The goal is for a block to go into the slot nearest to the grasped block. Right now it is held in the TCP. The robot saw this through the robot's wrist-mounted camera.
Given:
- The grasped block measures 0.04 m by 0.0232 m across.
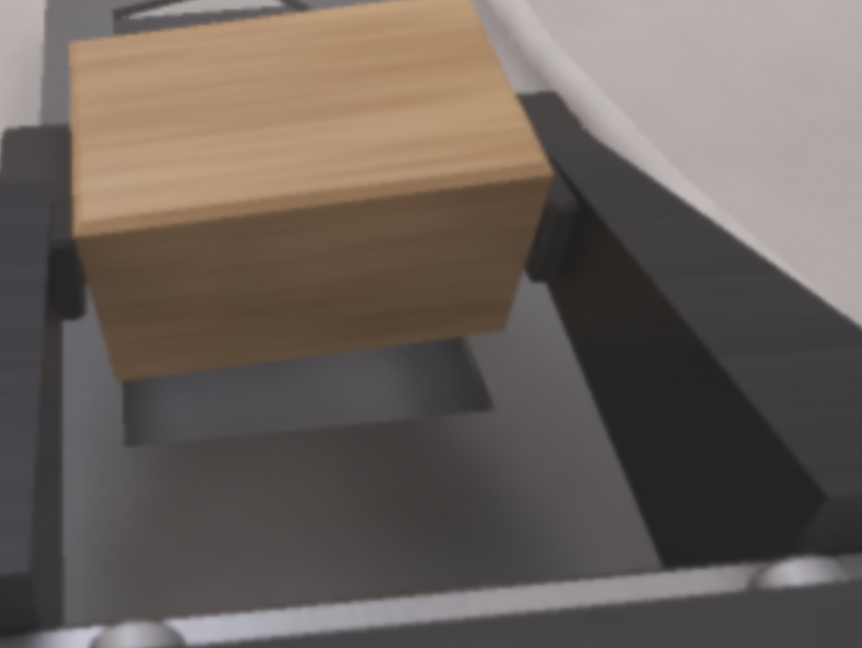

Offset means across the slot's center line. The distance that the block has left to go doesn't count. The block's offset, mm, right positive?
-0.6 mm
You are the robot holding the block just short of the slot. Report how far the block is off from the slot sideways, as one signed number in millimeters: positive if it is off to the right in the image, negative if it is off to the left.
-0.6 mm
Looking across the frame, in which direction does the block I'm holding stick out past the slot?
To the left.
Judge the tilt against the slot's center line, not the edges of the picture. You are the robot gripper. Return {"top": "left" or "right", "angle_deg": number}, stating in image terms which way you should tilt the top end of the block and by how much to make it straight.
{"top": "right", "angle_deg": 2}
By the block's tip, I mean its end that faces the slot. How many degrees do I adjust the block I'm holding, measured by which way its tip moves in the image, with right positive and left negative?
-2°
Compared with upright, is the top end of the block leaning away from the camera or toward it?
toward
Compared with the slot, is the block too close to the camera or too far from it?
Too close
